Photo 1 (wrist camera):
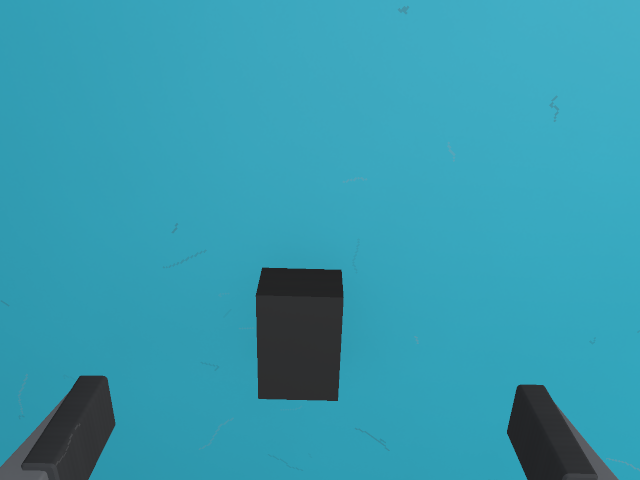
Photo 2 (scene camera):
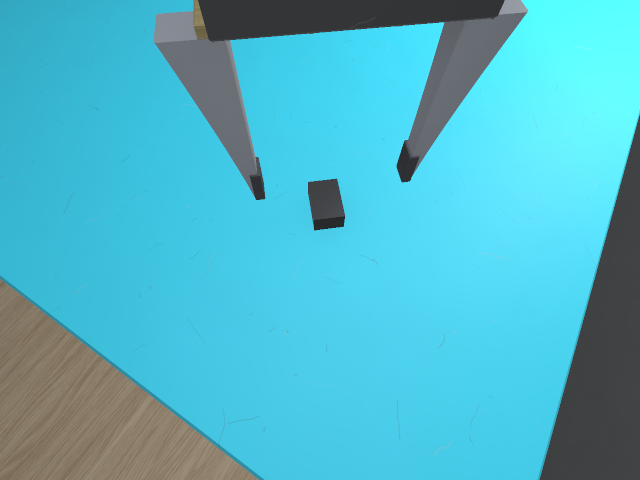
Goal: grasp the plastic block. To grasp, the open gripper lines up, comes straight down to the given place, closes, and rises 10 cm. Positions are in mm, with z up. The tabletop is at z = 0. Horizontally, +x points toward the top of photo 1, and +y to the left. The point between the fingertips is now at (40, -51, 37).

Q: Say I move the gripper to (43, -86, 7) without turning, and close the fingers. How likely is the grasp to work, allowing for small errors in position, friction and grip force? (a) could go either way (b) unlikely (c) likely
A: b

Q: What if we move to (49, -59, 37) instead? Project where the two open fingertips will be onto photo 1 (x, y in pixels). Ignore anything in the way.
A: (141, 370) and (551, 378)

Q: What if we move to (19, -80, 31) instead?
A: (244, 448) and (602, 455)

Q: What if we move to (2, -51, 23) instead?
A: (151, 470) and (475, 476)
